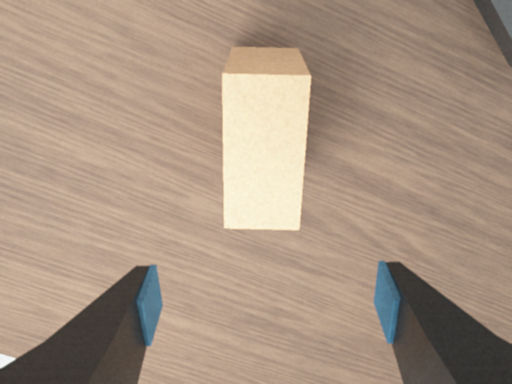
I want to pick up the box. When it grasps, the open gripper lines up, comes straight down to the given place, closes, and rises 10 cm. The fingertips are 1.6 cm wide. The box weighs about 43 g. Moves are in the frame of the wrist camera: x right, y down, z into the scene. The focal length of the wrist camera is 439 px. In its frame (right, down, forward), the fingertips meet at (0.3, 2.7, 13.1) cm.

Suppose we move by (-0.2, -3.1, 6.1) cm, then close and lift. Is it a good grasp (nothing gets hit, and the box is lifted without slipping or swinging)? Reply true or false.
false

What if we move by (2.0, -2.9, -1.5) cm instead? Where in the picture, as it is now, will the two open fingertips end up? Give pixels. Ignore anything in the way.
(224, 186) and (468, 181)

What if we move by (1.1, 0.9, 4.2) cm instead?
(211, 285) and (374, 283)

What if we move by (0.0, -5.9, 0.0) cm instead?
(160, 86) and (375, 81)

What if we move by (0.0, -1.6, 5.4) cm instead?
(187, 219) and (340, 216)
